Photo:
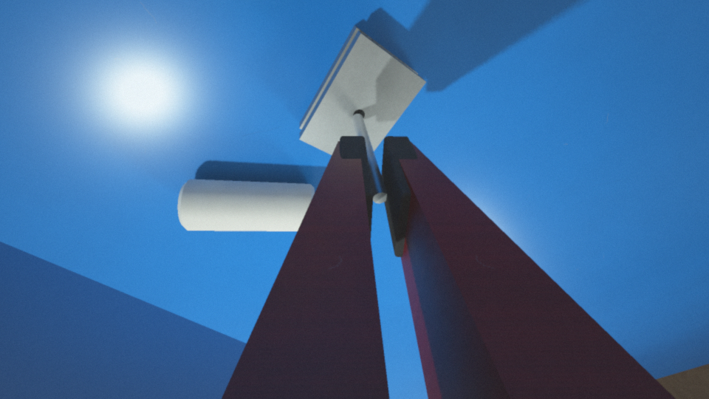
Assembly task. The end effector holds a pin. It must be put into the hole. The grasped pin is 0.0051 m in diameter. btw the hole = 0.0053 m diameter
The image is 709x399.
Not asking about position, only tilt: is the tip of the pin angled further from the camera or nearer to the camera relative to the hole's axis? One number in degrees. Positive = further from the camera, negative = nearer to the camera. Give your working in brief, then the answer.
If it were straight, the pin would be seen about 26° from end-on
It's seen about 32° from end-on
Its rear end leans 32 - 26 = 6° further from the camera, so its tip points nearer to the camera
=> -6

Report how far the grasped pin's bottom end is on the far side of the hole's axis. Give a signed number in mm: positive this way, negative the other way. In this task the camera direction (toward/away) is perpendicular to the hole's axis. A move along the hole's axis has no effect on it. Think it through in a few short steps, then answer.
Tip at (357, 118), hole at (359, 115)
Gap along the axis ≈ 1.9 mm
Pushed straight in, it lands at (356, 117)
Its miss has a component of 0.9 px further from the camera
Scale that way ≈ 2.1 px/mm
Offset = 0.9 / 2.1 = 0.4 mm
=> 0.4

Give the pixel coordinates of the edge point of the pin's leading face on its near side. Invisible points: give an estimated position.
(355, 114)

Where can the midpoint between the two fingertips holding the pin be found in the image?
(373, 162)

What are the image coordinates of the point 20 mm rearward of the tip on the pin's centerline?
(365, 145)

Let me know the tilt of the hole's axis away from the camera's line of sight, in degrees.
25

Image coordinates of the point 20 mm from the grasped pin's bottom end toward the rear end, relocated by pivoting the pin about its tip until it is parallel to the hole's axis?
(364, 140)

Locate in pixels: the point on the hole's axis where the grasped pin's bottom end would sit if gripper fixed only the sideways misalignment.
(359, 116)
